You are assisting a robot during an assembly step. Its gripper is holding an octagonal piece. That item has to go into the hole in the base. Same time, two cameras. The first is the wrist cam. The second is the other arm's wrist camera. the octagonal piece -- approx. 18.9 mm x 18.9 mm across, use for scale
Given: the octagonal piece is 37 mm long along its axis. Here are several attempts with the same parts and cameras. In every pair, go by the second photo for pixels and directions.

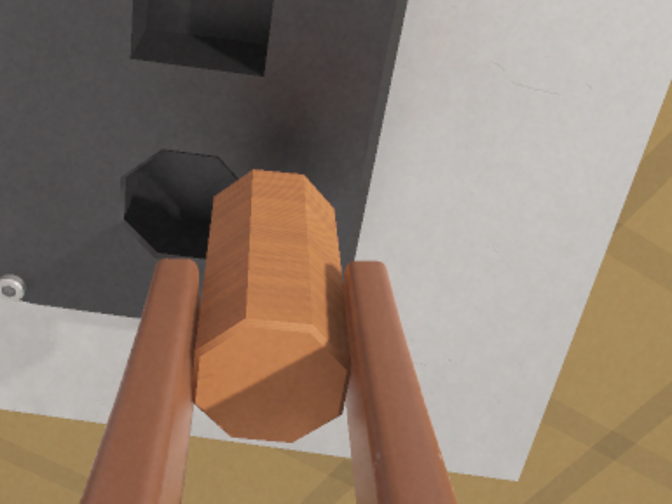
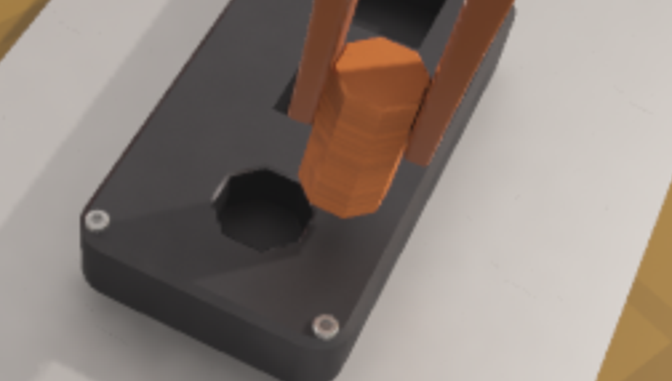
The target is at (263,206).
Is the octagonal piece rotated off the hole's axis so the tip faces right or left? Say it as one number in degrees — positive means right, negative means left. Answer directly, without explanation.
-3.9
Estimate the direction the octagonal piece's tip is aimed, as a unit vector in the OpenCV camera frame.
[-0.07, 0.58, 0.81]

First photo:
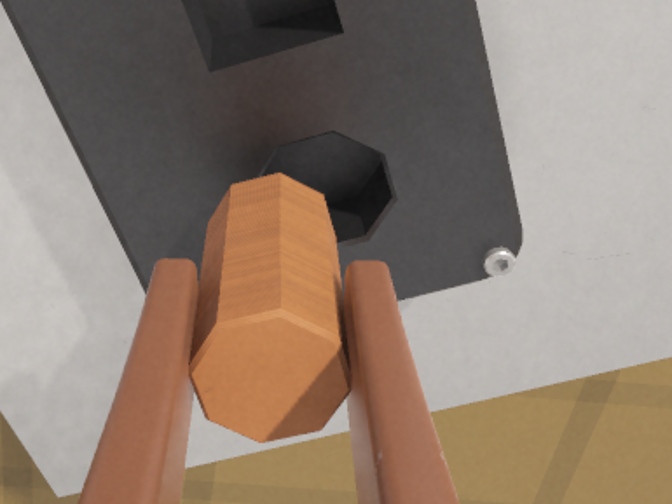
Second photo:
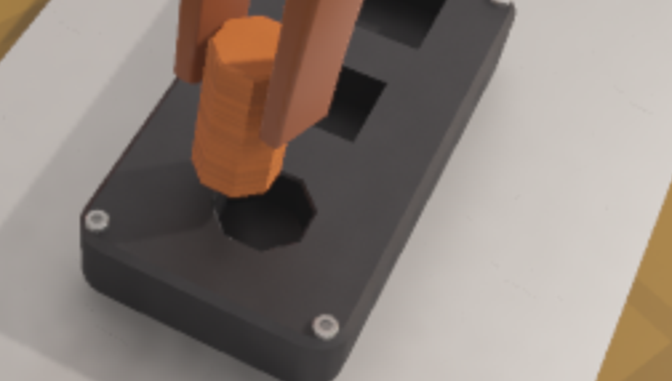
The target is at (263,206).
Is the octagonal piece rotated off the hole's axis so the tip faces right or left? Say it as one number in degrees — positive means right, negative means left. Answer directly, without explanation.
-2.4
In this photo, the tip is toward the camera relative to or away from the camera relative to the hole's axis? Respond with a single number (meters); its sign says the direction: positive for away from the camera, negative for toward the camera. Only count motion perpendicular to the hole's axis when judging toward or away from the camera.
0.0046
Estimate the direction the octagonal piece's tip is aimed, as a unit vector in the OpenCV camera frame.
[-0.05, 0.64, 0.76]

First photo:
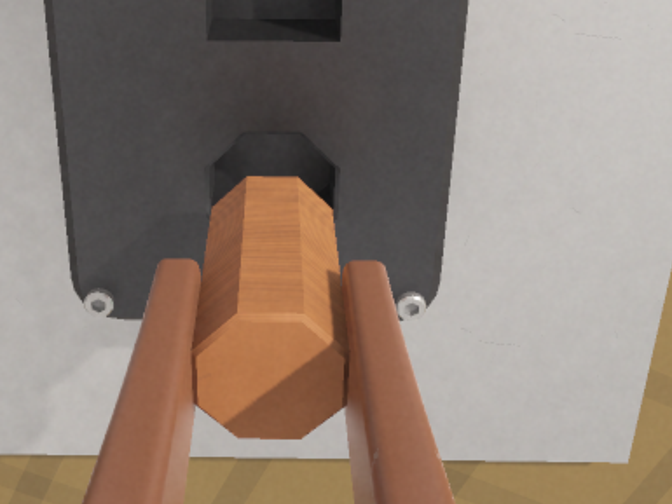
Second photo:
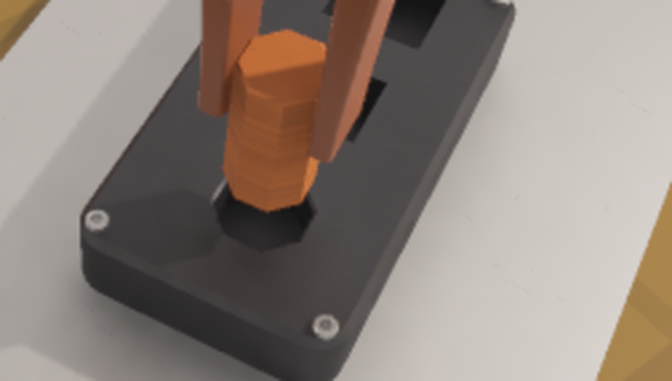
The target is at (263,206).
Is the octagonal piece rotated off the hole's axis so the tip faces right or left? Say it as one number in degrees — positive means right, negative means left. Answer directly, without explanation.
0.0
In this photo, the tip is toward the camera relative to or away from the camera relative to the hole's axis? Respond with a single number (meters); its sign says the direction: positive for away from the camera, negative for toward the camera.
0.0000
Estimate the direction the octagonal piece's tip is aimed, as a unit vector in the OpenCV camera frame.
[0.00, 0.57, 0.82]

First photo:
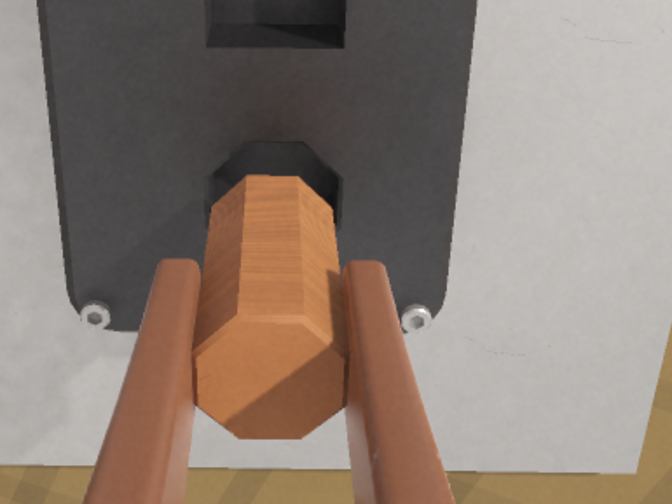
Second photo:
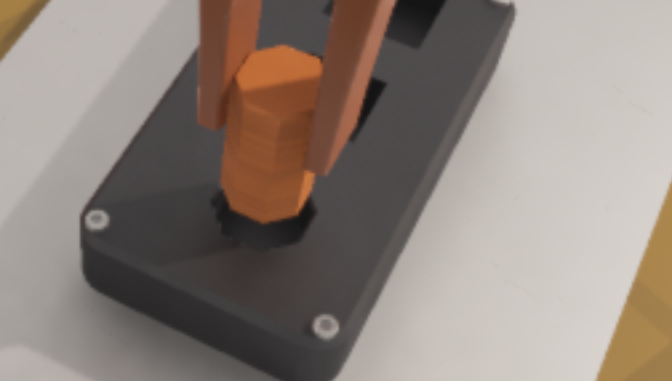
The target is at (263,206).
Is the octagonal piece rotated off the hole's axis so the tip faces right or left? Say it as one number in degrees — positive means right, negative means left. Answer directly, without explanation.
0.0
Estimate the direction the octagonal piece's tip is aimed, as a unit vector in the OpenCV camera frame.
[0.00, 0.57, 0.82]

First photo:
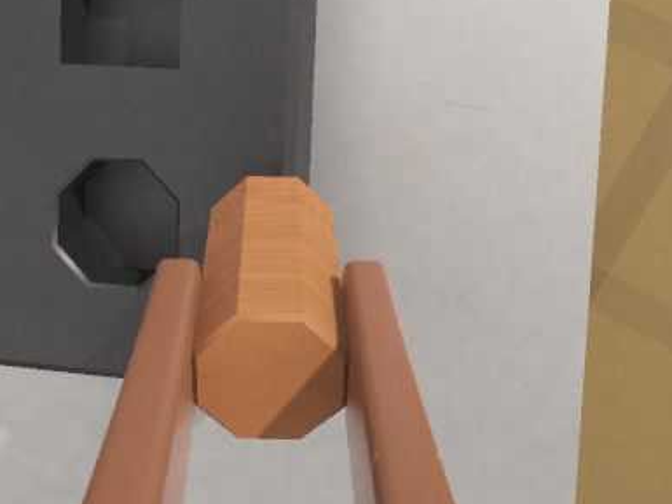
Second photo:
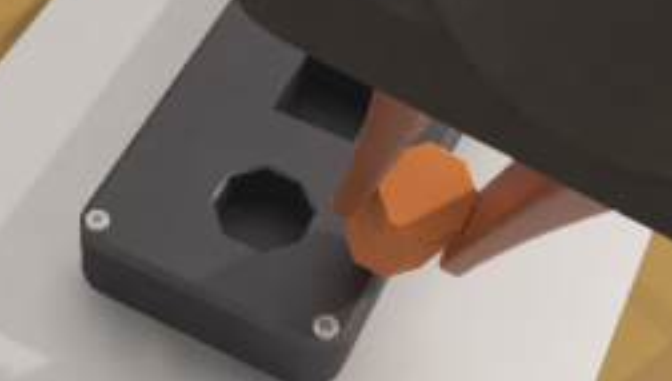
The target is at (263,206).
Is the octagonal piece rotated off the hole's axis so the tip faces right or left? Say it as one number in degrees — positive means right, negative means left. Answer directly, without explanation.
-5.5
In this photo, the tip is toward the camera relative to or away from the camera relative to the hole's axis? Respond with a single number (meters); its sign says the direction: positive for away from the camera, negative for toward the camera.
-0.0039
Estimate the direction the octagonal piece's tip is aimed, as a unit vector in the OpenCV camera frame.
[0.01, 0.23, 0.97]

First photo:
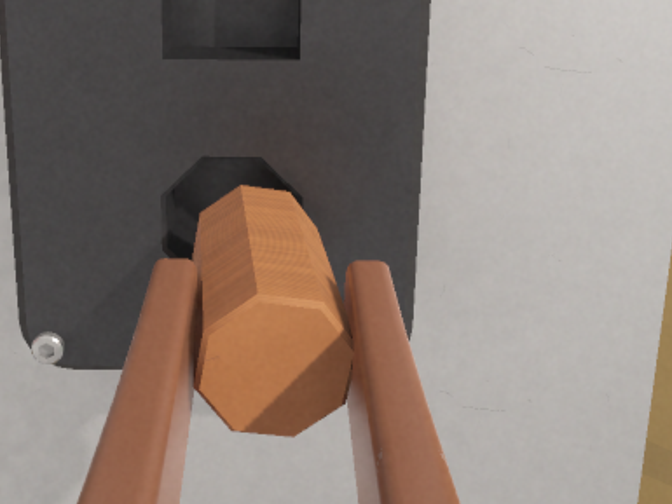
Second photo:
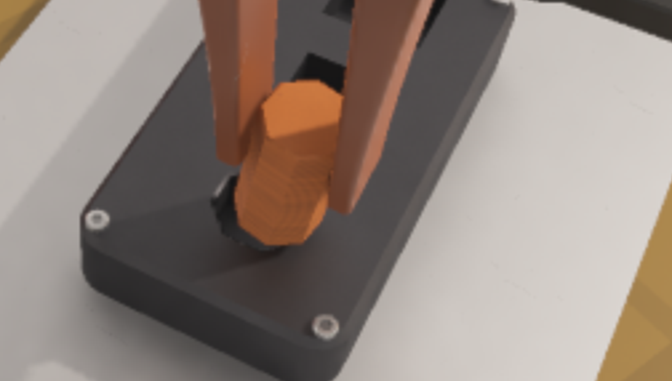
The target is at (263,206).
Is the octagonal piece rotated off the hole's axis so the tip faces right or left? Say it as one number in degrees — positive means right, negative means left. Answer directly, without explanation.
-4.4
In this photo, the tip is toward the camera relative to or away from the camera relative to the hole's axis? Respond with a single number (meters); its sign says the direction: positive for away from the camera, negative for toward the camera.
-0.0026
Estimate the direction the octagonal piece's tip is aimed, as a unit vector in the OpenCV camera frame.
[-0.06, 0.49, 0.87]
